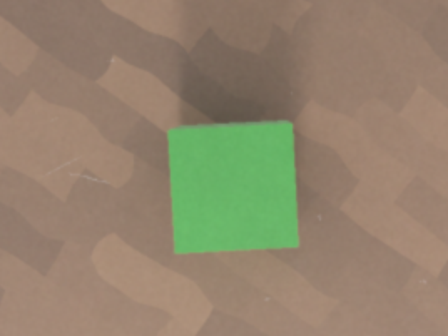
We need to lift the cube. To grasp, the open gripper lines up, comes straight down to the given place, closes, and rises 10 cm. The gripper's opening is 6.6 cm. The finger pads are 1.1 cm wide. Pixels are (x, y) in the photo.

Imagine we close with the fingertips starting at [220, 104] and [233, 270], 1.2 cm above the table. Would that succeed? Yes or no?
Yes
